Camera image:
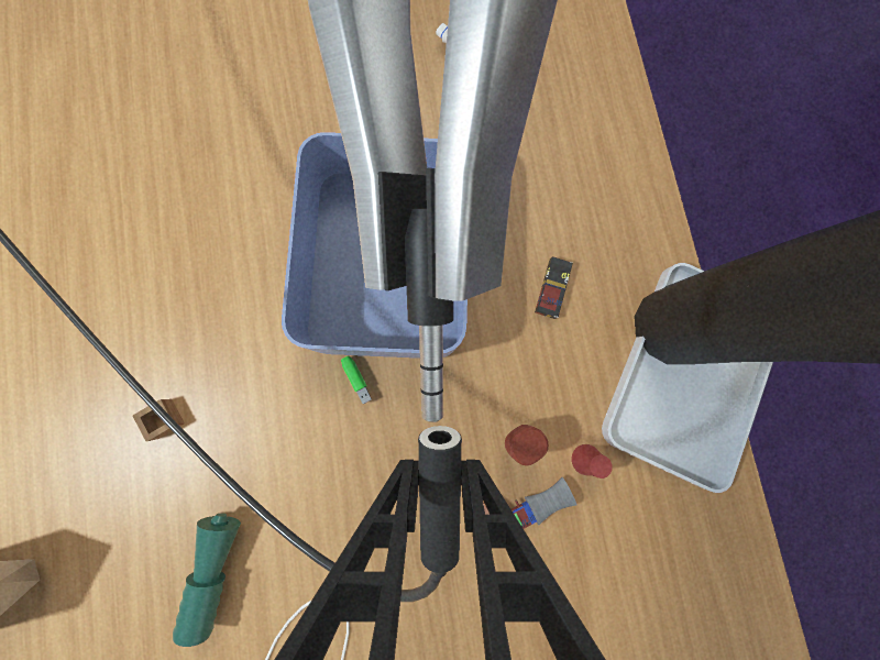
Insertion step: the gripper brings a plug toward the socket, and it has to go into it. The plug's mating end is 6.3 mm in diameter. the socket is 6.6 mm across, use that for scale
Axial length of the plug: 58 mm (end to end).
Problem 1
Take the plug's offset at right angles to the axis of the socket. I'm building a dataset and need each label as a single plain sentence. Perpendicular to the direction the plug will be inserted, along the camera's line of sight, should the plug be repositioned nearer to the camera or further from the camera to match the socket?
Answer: It should be repositioned nearer to the camera.
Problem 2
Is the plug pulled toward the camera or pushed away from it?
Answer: pushed
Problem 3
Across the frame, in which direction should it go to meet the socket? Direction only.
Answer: right
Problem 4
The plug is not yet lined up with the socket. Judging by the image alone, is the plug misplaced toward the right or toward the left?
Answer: Toward the left
